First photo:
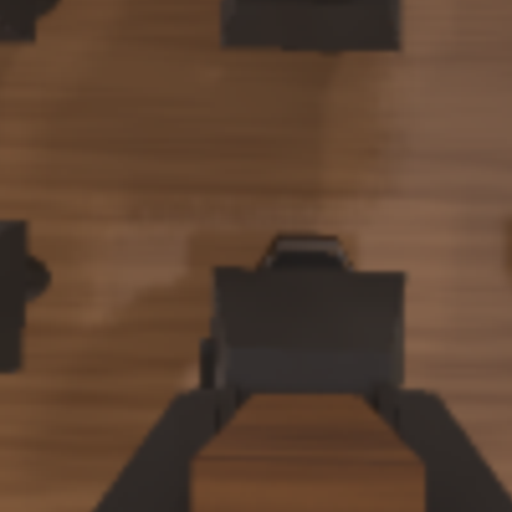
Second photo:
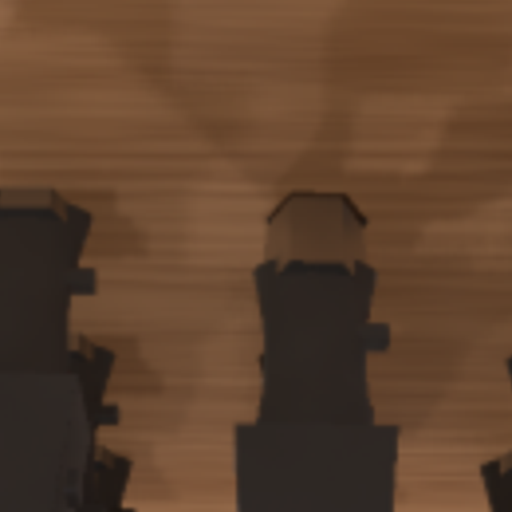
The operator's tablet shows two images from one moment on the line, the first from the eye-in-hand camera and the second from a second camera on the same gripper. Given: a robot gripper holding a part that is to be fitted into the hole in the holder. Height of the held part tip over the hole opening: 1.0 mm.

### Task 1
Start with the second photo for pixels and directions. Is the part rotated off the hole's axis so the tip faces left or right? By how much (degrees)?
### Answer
0.0°
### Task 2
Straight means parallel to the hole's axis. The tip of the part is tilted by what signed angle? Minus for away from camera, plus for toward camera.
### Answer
-5.3°
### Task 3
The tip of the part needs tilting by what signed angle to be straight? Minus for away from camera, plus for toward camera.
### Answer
+5.3°
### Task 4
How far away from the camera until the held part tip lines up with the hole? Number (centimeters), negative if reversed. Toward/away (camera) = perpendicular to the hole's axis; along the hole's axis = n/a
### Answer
0.01
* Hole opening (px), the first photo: x=304, y=285
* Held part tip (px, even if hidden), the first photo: x=307, y=287
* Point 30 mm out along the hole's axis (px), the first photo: x=304, y=302
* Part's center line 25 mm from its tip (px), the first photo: x=307, y=322
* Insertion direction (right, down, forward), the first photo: [0.00, 0.09, 1.00]
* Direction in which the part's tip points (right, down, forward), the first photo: [0.00, 0.00, 1.00]
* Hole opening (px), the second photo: x=317, y=221
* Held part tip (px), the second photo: x=315, y=225
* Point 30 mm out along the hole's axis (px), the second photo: x=317, y=405
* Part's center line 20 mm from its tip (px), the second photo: x=315, y=337
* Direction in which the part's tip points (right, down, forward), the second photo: [0.00, -0.80, 0.60]
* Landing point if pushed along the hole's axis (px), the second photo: x=315, y=220
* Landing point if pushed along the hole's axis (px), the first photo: x=307, y=286
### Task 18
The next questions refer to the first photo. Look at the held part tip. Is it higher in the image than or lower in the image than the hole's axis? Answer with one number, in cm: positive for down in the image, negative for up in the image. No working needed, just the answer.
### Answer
0.01
